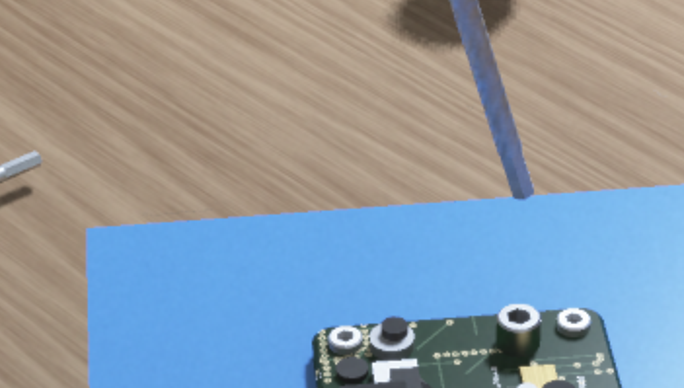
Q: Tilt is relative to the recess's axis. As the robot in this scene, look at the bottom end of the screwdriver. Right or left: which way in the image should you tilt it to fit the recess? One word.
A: left

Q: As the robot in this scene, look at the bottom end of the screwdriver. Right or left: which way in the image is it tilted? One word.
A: right

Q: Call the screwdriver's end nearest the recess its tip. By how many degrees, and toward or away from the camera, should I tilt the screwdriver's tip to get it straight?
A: 10.0 degrees, toward the camera.
